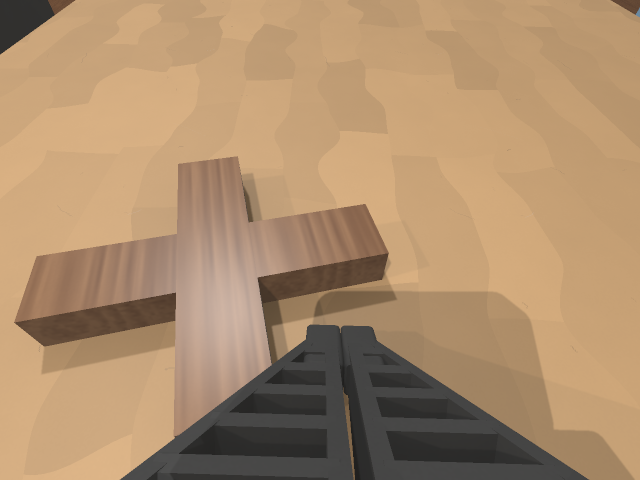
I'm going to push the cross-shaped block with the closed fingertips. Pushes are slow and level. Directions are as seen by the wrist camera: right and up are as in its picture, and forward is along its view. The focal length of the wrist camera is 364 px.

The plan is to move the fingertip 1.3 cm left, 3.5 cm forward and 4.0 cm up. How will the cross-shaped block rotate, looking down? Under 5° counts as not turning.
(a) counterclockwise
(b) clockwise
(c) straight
a

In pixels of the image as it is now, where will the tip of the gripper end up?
(303, 217)

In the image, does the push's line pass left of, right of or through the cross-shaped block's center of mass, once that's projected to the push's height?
Right of it
